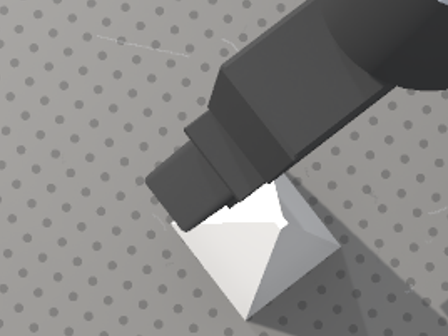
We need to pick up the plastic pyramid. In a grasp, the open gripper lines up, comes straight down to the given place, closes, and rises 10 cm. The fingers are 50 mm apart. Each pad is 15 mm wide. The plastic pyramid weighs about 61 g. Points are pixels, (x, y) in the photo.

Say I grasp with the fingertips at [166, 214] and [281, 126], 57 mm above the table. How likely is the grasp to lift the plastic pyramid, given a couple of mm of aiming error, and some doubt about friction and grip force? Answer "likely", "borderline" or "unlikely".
unlikely
